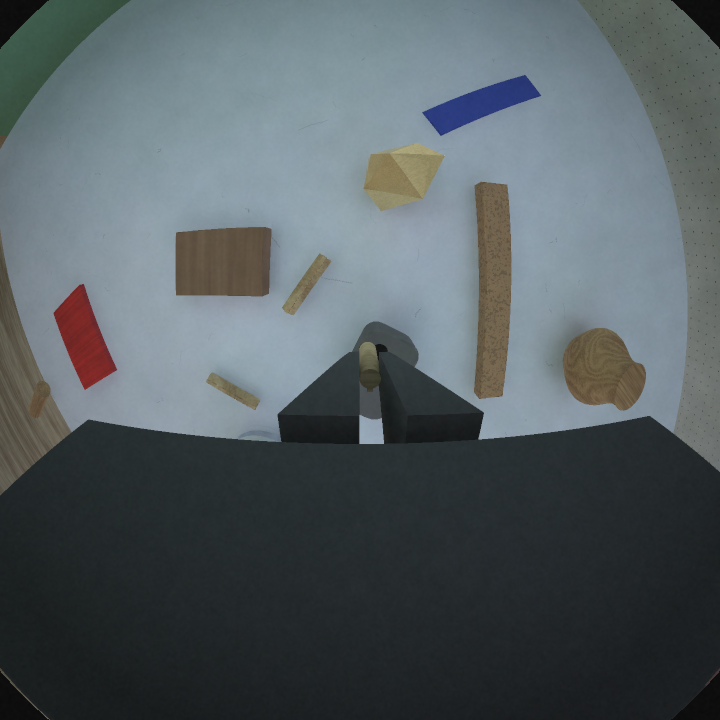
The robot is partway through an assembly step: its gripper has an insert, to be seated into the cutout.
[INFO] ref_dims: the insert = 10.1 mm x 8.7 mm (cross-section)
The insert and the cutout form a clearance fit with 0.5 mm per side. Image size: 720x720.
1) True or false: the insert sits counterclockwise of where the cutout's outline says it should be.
True.
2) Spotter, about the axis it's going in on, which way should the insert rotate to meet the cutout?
Clockwise
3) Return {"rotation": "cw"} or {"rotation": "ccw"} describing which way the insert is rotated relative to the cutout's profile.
{"rotation": "ccw"}
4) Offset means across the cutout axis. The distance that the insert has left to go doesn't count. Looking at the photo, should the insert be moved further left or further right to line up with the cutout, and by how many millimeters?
Further right, 6 mm
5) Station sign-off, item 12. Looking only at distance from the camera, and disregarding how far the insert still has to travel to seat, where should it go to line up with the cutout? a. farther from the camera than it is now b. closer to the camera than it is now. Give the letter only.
a
